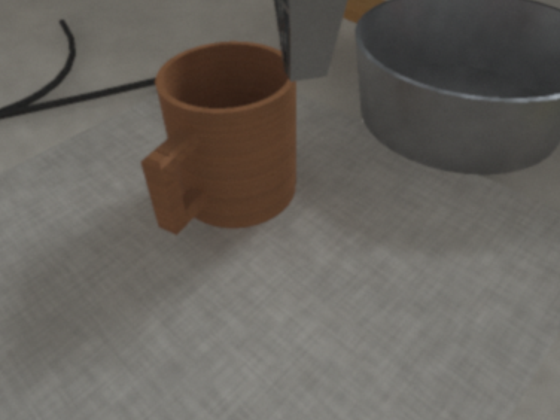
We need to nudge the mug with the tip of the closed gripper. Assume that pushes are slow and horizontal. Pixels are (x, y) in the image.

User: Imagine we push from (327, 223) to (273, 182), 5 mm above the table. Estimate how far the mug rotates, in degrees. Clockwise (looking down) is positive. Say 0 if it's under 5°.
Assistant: -41
